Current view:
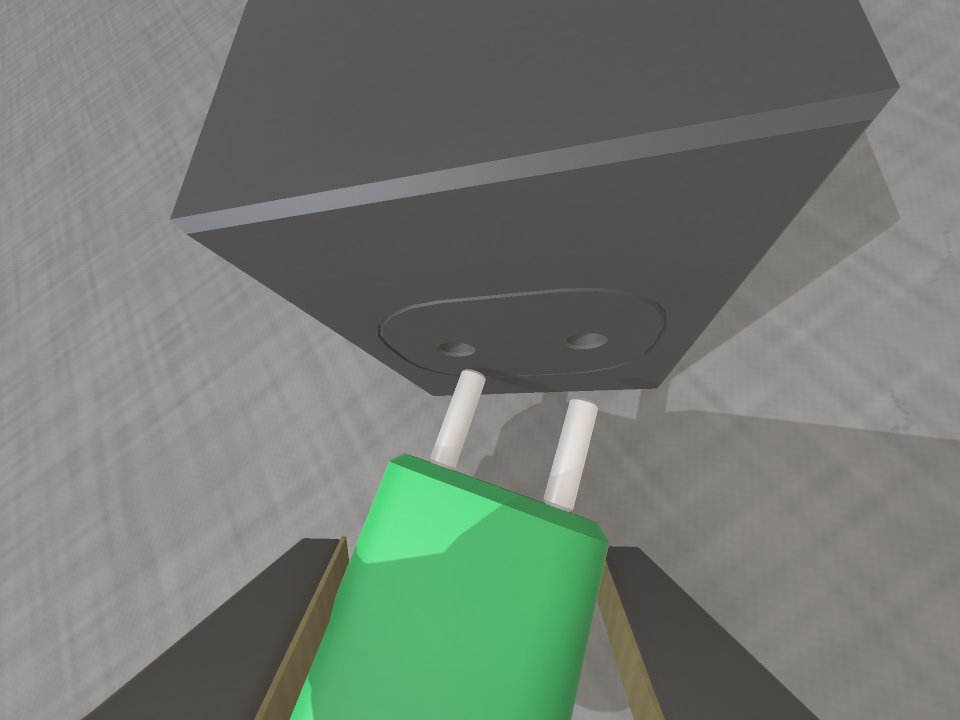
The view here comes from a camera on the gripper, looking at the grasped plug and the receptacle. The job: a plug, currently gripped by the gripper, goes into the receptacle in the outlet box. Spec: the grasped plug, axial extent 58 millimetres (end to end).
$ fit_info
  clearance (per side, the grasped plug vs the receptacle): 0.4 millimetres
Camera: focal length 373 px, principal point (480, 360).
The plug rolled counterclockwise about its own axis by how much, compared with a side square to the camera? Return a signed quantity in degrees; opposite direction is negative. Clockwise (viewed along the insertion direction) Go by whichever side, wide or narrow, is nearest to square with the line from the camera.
11

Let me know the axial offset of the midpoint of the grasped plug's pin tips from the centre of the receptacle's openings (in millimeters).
3.7

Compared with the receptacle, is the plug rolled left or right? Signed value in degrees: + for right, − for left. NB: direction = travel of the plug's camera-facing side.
0

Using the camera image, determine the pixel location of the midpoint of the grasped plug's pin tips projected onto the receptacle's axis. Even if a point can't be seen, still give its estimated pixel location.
(518, 369)

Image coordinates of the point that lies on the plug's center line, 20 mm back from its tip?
(489, 508)

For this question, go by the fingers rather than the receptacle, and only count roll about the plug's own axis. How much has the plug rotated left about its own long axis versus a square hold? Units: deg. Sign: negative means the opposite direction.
14

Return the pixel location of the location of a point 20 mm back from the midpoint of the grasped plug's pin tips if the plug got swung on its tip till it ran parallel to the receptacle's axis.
(529, 516)

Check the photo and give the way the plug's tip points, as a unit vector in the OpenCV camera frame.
[0.32, -0.90, 0.28]

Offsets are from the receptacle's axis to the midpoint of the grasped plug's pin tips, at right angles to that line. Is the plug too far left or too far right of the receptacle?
right

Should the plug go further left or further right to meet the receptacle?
left

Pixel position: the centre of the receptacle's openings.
(517, 345)

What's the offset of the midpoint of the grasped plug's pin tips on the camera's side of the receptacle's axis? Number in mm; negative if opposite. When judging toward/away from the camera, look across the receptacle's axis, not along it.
-9.3

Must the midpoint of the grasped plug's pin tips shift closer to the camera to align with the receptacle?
yes

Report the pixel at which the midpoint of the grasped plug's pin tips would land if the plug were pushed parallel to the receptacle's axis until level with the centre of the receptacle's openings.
(526, 365)

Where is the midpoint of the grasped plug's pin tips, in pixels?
(527, 386)
